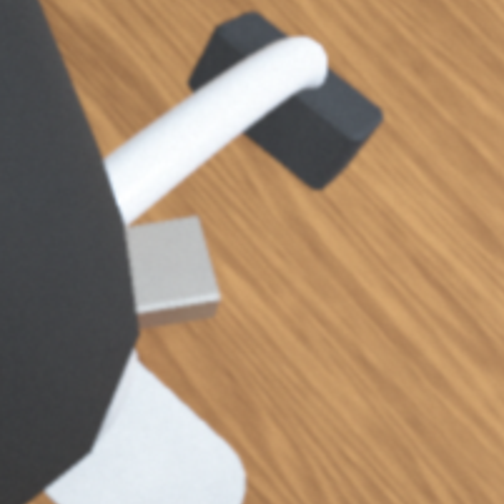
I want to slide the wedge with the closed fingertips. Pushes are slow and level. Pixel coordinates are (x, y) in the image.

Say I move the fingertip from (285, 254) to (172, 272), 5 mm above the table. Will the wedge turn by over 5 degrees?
Yes
